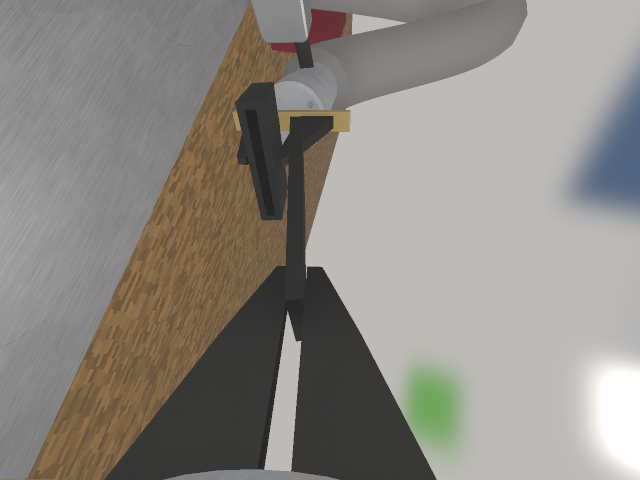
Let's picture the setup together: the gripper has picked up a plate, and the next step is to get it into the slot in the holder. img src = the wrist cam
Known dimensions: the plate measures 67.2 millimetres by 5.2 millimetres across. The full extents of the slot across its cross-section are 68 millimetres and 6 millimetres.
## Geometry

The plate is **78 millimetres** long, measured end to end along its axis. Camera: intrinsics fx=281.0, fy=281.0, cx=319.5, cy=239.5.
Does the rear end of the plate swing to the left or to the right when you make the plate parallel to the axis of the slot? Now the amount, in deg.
left, 8 degrees

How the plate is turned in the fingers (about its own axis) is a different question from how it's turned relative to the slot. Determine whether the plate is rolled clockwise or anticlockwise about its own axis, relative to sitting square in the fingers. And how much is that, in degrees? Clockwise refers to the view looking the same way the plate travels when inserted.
0 degrees

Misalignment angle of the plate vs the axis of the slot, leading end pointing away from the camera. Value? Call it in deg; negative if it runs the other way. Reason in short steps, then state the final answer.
Leading end at (299, 172)
50 mm back along its center line: (298, 259)
If it were straight, that would be at (291, 232)
The difference has a component of 29.3 px further from the camera
At about 1.84 px/mm, that's 29.3 / 1.84 = 15.9 mm
Its rear end leans asin(15.9 / 50) = 19° that way, so its leading end points nearer to the camera
=> -19

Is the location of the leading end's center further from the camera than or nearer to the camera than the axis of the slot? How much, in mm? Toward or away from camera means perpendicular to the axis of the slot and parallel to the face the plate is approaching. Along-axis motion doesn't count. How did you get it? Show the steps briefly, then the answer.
Leading end at (299, 172), slot at (262, 169)
Gap along the axis ≈ 22.5 mm
Pushed straight in, it lands at (301, 154)
Its miss has a component of 25.9 px nearer to the camera
Scale that way ≈ 1.56 px/mm
Offset = 25.9 / 1.56 = 16.6 mm
=> nearer, 16.6 mm

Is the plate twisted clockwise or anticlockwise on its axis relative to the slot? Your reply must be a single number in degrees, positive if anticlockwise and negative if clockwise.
-4

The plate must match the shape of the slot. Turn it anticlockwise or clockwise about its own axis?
anticlockwise
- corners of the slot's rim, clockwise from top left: (244, 110), (255, 109), (275, 215), (266, 215)
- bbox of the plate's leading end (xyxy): [289, 116, 305, 210]
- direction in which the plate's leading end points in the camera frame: [-0.03, -0.87, 0.49]
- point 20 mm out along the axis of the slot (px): (256, 186)
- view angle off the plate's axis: 47 degrees
